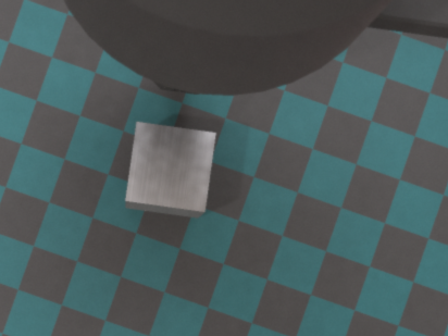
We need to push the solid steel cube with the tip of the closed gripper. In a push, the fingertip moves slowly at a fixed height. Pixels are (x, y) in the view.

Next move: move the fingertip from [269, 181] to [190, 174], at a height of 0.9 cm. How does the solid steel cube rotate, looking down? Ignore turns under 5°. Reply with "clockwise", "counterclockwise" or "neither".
neither

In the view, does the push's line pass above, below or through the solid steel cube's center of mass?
Through it

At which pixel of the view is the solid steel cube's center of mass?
[168, 172]
